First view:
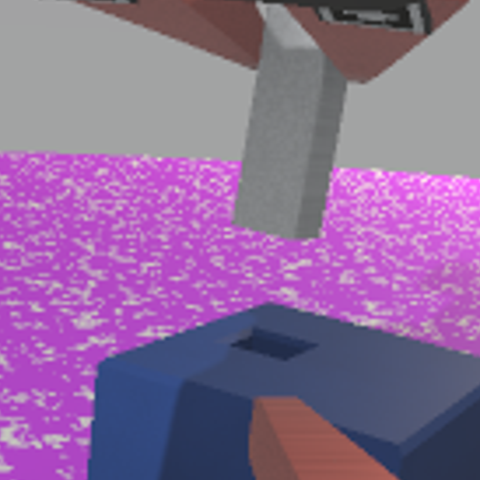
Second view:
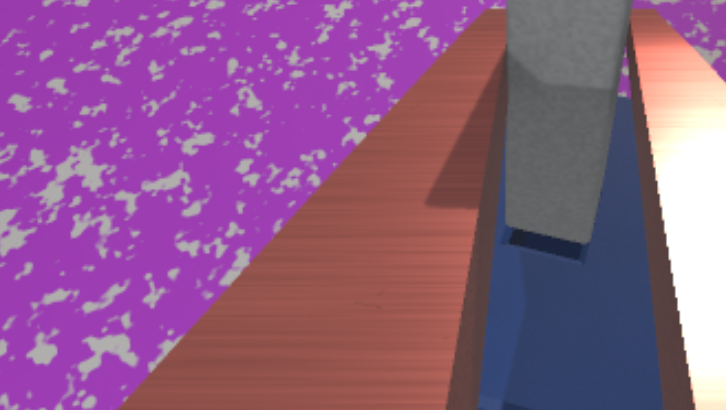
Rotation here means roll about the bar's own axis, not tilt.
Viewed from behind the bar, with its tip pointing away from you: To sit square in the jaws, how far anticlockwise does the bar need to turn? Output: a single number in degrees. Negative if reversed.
12
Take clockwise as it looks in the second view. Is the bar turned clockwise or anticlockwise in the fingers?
Clockwise
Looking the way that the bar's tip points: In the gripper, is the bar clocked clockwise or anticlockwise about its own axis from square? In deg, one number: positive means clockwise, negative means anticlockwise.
12
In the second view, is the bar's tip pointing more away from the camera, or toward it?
Away
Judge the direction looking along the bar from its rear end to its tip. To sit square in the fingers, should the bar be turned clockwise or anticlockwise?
Anticlockwise
